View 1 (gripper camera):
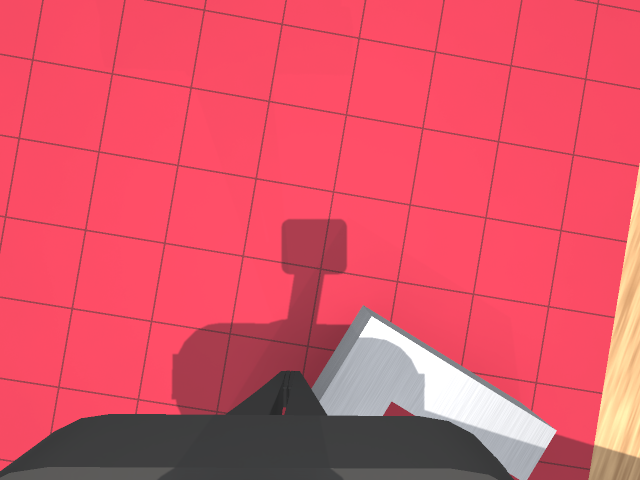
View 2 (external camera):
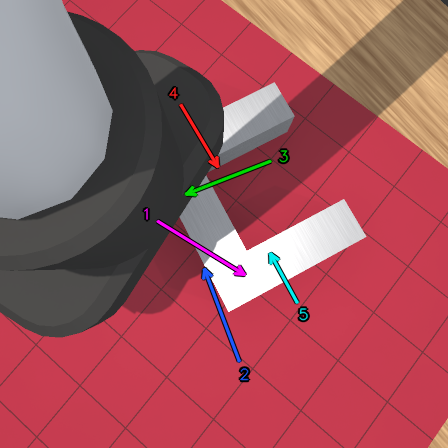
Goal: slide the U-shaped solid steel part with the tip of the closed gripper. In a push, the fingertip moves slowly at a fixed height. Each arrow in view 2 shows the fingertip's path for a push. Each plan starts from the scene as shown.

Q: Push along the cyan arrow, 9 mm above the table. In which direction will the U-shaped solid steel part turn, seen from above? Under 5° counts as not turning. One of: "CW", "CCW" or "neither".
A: neither

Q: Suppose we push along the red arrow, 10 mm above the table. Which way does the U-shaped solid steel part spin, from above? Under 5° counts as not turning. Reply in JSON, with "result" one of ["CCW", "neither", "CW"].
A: {"result": "neither"}
